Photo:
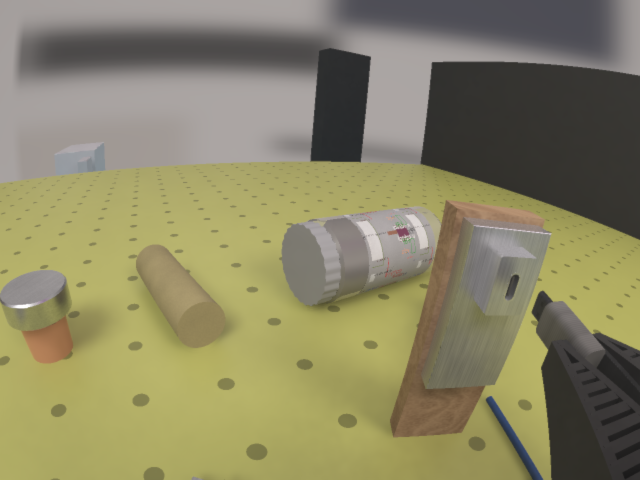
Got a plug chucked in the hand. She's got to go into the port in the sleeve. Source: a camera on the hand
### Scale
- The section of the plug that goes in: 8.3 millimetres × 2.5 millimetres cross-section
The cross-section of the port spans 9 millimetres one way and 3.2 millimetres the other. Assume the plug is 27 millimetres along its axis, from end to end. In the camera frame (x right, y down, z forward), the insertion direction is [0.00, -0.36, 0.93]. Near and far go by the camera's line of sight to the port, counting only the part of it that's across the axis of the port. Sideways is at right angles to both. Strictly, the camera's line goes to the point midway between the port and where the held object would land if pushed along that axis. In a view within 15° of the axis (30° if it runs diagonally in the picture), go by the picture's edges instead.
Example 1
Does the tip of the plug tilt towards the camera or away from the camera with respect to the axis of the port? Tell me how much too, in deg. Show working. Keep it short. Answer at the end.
If it were straight, the plug would be seen about 47° from end-on
It's seen about 51° from end-on
Its back end leans 51 - 47 = 4° away from the camera, so its tip points towards the camera
=> towards, 4 degrees
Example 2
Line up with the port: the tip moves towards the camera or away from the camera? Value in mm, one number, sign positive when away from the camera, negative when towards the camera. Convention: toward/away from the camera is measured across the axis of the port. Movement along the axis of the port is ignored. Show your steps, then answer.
Tip at (537, 302), port at (512, 287)
Gap along the axis ≈ 9.0 mm
Pushed straight in, it lands at (523, 287)
Its miss has a component of 8.0 px away from the camera
Scale that way ≈ 2.3 px/mm
Offset = 8.0 / 2.3 = 3.5 mm
=> -3.5
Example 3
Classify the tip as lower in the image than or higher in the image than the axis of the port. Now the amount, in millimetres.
higher, 2.4 mm
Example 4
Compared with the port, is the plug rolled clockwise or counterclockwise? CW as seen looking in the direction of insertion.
counterclockwise
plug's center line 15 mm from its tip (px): (564, 335)
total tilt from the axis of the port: 6 degrees
